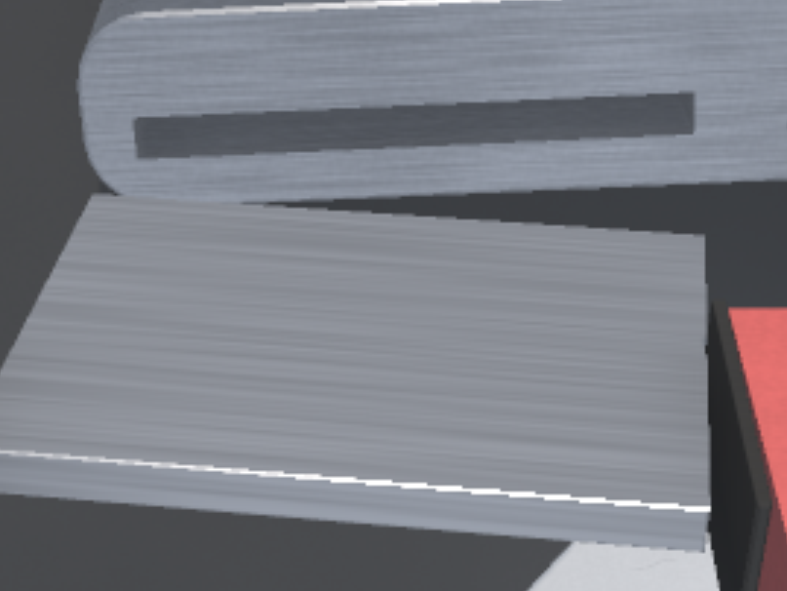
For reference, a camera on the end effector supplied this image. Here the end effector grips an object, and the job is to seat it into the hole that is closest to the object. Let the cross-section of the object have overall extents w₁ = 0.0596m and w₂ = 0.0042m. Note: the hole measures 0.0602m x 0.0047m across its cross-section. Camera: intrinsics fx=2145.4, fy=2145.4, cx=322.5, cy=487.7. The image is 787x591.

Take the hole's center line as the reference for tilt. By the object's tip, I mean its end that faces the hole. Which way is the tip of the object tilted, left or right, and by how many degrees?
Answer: Right, 7 degrees
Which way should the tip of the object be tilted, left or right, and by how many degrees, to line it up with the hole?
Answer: Left, 7 degrees
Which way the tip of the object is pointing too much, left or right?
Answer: It points too much to the right.
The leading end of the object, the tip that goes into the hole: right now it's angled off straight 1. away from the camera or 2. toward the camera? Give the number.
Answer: 2
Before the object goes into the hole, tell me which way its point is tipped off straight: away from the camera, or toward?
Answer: Toward
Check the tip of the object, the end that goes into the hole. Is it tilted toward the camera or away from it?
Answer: Toward the camera
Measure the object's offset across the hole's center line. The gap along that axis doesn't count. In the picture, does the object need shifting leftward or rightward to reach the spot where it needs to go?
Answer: It needs shifting rightward.
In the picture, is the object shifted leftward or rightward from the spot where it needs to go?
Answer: It's shifted leftward.
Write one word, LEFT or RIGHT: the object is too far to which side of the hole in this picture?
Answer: LEFT
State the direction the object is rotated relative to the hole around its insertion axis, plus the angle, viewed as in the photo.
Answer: clockwise, 4°
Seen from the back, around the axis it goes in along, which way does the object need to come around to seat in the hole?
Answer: Counterclockwise
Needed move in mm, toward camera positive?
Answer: 1 mm
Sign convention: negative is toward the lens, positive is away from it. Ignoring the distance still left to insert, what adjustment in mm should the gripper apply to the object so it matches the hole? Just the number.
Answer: -1
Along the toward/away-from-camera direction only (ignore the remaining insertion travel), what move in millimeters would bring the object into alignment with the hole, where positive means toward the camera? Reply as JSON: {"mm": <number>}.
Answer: {"mm": 1}
